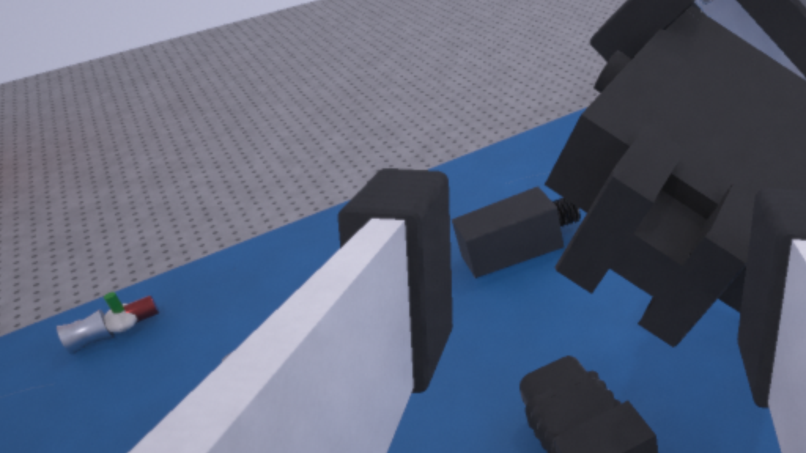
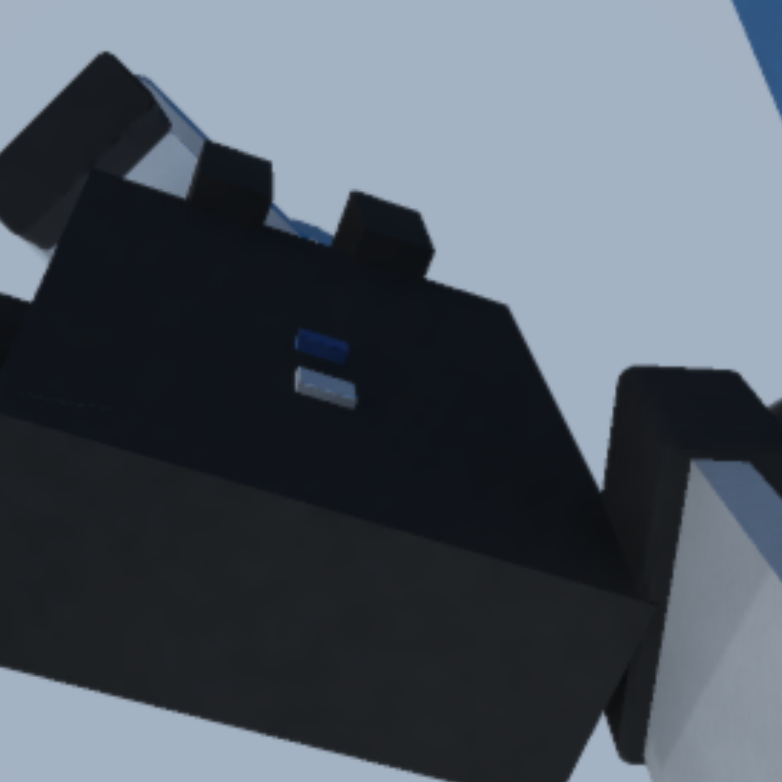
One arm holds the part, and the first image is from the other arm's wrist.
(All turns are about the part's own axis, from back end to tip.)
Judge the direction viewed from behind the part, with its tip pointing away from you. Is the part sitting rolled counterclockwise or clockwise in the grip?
clockwise

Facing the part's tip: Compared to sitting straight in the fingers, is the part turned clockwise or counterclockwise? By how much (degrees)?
16° counterclockwise

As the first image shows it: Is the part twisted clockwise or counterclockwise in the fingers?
counterclockwise
